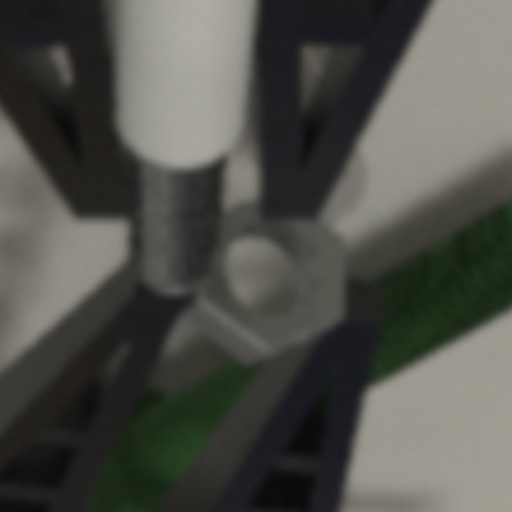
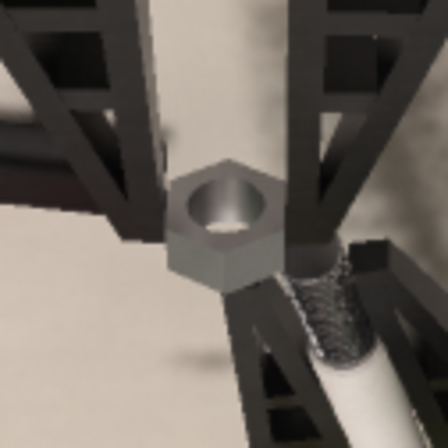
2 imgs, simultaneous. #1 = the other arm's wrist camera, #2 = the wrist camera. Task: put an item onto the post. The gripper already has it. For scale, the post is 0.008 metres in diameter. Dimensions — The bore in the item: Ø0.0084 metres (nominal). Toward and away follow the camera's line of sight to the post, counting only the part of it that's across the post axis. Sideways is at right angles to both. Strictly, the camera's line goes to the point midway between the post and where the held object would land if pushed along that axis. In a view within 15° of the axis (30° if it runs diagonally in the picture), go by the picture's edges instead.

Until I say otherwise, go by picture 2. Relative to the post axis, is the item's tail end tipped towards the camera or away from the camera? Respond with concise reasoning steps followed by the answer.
Leading end at [227, 248]
10 mm back along its center line: [225, 183]
If it were straight, that would be at [204, 202]
The difference has a component of 12.2 px away from the camera
At about 7.69 px/mm, that's 12.2 / 7.69 = 1.6 mm
Its tail end leans asin(1.6 / 10) = 9° that way, so its leading end points towards the camera
Answer: away
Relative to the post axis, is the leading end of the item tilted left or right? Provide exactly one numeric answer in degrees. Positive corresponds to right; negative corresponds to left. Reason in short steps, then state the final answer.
Leading end at [227, 248]
10 mm back along its center line: [225, 183]
If it were straight, that would be at [204, 202]
The difference has a component of 26.2 px right
At about 9.39 px/mm, that's 26.2 / 9.39 = 2.8 mm
Its tail end leans asin(2.8 / 10) = 16° that way, so its leading end points left
Answer: -16
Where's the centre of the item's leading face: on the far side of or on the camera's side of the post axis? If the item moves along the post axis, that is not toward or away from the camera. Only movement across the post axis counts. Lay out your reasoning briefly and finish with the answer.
Picture 2: leading end at [227, 248], post at [308, 251]
Picture 1: leading end at [273, 267], post at [172, 254]
Let g be the gap along the axis, d the offset away from picture 2's camera, and s the offset to the right in picture 2
s ≈ -8.0 mm
In picture 2 it looks 3.8 mm out along the axis: 0.52 g + 0.85 d + 0.04 s = 3.8
In picture 1 it looks 0.7 mm out along the axis: 0.48 g - 0.82 d - 0.31 s = 0.7
Solving: g = 2.2 mm, d = 3.5 mm
Answer: far side
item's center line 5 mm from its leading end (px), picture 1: [258, 280]
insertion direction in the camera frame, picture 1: [0.07, -0.48, -0.87]
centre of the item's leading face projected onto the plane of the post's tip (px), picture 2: [232, 257]
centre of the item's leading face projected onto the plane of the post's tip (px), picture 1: [275, 255]
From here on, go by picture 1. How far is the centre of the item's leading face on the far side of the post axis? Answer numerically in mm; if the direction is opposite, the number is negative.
0.9
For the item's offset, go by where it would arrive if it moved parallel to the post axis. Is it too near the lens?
No
